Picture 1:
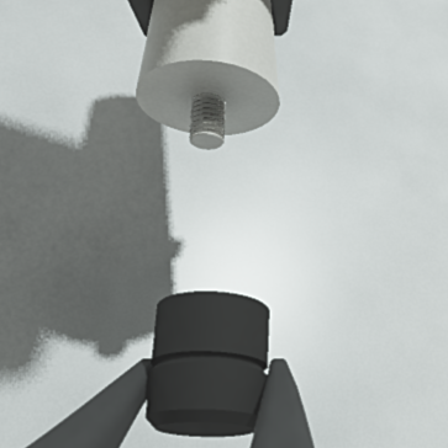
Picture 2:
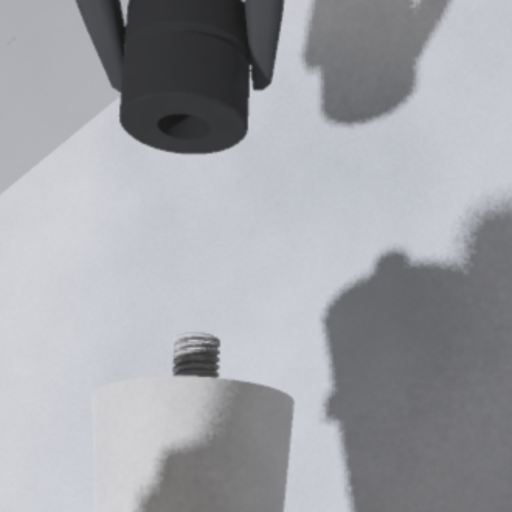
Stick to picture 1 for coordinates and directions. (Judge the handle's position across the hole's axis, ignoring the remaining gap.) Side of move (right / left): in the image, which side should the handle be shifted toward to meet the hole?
Right
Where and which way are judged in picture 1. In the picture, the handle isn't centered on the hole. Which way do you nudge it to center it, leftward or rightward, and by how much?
Rightward, 4.3 mm
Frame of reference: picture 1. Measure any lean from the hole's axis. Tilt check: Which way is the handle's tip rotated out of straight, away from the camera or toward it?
The tip is rotated 2° away from the camera.
